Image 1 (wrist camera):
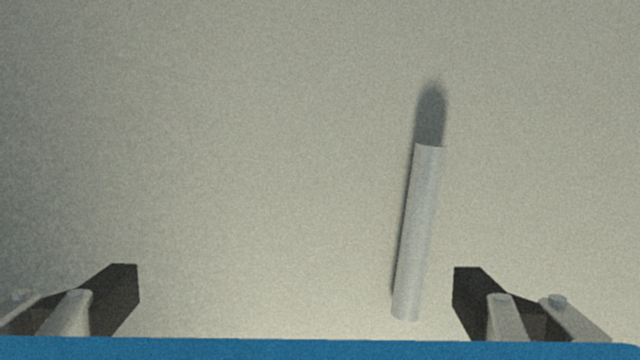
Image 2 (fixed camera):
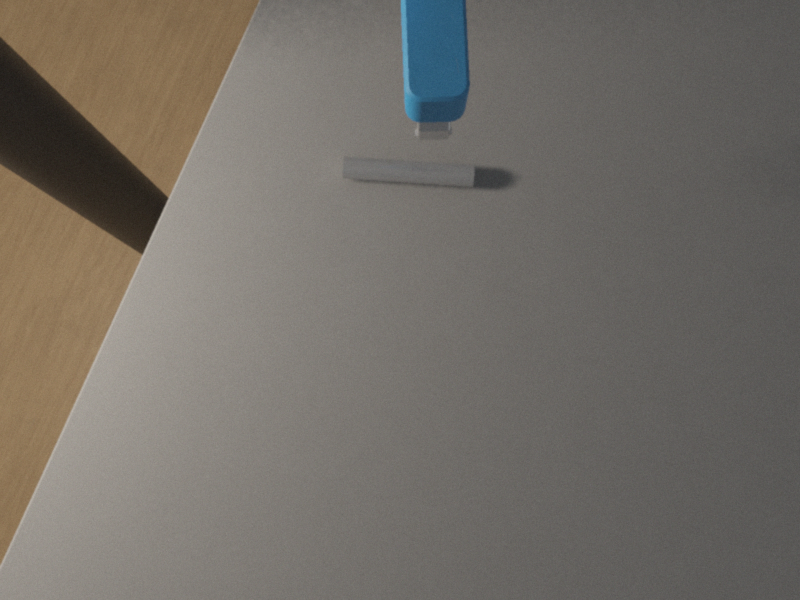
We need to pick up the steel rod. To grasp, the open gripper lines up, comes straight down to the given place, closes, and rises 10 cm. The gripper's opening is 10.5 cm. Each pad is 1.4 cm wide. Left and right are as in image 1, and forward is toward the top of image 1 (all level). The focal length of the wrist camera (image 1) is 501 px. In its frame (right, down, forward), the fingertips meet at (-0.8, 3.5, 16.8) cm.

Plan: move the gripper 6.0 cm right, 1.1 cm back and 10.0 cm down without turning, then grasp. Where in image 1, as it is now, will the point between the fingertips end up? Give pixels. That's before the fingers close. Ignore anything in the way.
(420, 227)

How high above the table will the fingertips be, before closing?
0.8 cm

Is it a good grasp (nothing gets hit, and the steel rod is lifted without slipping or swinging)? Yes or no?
Yes

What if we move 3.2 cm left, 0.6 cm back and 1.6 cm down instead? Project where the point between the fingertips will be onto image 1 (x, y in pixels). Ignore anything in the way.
(210, 281)

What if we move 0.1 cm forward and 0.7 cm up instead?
(293, 290)

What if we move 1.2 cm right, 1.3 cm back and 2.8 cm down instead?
(331, 287)

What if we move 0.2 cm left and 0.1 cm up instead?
(289, 285)

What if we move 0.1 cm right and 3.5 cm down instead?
(302, 250)

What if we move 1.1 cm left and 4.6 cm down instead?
(275, 241)

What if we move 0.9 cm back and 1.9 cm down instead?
(298, 286)
